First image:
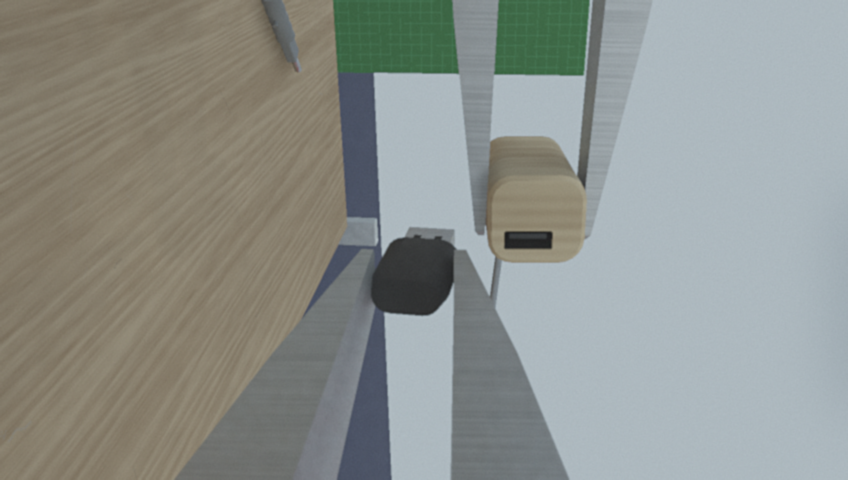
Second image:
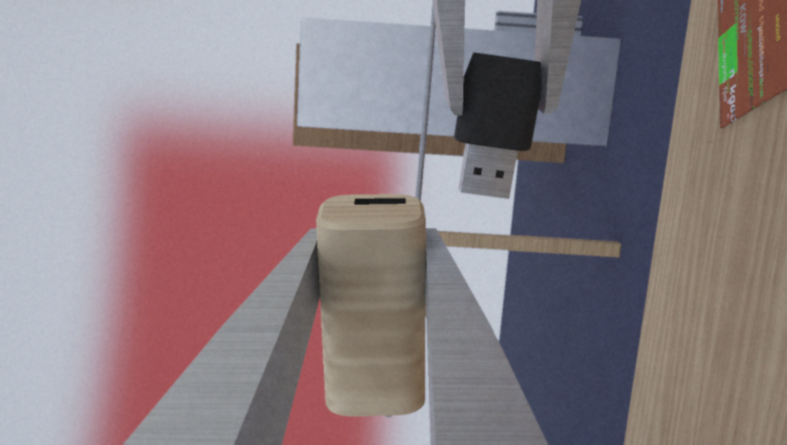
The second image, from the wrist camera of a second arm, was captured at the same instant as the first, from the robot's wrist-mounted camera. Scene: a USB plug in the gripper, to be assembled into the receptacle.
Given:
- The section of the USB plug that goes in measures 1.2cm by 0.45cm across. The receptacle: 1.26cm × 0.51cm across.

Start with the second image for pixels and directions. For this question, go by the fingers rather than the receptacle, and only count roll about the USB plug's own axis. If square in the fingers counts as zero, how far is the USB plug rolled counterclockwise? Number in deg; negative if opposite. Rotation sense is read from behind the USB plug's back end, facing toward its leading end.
0
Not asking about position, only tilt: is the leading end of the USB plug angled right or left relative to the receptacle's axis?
Left
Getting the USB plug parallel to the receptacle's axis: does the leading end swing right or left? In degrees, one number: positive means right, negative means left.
8
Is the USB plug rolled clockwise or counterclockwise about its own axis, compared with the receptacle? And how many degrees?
0 degrees
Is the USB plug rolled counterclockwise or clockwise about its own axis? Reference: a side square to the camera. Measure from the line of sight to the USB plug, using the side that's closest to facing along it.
Counterclockwise
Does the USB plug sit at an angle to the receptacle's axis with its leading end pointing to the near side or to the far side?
Near side
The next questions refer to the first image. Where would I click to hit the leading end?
(432, 235)
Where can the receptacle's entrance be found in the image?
(528, 240)
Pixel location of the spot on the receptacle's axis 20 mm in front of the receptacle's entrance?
(535, 268)
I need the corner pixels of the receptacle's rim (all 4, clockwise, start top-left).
(504, 231), (553, 231), (552, 249), (503, 249)
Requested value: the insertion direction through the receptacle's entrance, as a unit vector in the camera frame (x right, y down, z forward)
[0.04, -0.33, 0.94]
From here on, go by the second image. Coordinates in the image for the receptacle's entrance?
(380, 201)
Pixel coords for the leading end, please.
(483, 194)
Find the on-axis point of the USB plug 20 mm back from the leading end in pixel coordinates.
(497, 111)
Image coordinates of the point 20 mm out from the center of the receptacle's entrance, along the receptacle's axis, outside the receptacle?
(378, 120)
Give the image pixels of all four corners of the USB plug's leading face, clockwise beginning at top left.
(457, 189), (506, 195), (509, 199), (459, 192)
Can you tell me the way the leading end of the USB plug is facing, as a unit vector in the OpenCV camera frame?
[-0.14, 0.96, 0.23]
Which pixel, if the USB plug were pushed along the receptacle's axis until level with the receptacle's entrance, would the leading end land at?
(483, 202)
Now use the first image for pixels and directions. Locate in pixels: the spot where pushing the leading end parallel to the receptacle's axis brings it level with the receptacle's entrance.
(432, 233)
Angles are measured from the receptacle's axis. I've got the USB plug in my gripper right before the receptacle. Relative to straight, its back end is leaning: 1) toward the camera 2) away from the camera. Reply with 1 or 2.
2
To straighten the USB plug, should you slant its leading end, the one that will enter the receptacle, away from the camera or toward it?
away
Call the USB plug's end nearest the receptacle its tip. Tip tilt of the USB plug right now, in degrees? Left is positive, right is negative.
-9°
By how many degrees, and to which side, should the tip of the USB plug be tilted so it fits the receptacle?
9° to the left
